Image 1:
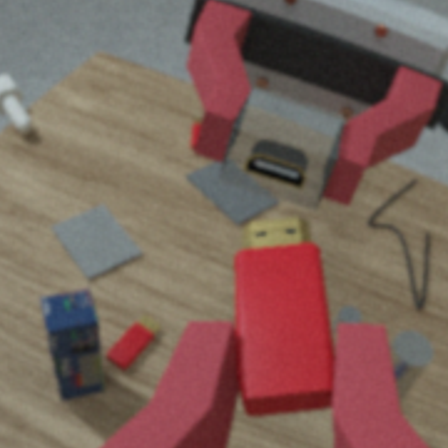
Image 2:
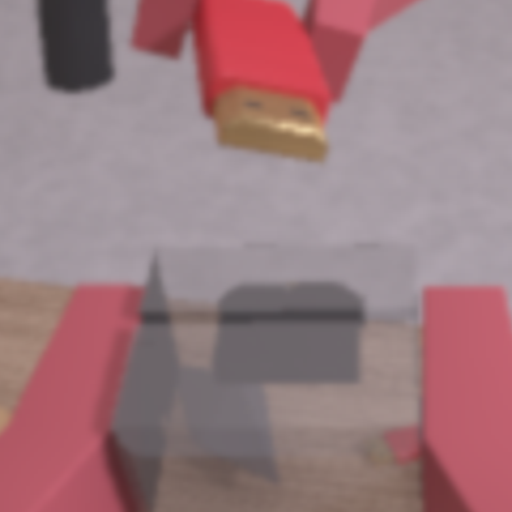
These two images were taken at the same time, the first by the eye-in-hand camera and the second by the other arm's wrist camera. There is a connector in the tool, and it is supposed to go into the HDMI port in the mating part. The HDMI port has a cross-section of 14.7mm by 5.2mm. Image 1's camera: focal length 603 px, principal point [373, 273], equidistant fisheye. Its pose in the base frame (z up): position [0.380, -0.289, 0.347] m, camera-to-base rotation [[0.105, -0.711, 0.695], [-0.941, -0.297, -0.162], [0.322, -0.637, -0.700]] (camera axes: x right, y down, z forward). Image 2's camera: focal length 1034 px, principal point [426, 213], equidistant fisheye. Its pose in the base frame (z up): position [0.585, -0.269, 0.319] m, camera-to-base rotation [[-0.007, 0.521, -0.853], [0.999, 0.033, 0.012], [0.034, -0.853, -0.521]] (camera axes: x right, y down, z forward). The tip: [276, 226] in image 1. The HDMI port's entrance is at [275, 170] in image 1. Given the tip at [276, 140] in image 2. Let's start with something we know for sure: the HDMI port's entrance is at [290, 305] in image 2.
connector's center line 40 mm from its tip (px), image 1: [288, 391]
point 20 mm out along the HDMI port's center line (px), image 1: [261, 217]
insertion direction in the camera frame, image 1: [0.03, -0.65, 0.76]
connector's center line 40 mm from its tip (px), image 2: [244, 17]
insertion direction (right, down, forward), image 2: [0.03, 0.61, -0.79]
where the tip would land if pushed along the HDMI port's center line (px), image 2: [255, 279]
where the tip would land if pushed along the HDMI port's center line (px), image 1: [293, 162]

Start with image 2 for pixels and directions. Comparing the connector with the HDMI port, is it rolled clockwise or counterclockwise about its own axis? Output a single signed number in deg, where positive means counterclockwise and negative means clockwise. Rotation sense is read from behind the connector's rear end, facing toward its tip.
20

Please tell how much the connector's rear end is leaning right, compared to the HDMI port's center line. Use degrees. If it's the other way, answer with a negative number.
-12

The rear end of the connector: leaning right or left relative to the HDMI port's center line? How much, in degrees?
left, 12 degrees

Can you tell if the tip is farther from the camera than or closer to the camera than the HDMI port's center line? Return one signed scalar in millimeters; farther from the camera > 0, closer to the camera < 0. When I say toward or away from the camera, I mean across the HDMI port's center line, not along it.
-3.0

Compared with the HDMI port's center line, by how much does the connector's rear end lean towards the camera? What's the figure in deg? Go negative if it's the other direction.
-5

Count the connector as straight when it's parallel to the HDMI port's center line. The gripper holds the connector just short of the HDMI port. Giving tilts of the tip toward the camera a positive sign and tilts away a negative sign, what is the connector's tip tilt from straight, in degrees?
+5°
